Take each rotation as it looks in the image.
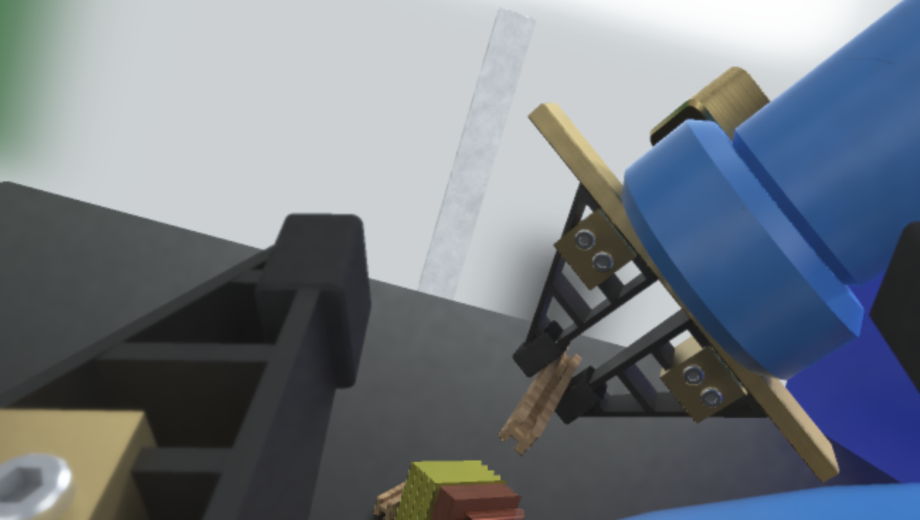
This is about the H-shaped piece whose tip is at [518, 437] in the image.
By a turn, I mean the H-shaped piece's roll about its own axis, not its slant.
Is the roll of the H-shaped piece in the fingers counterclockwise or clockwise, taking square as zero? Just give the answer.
counterclockwise
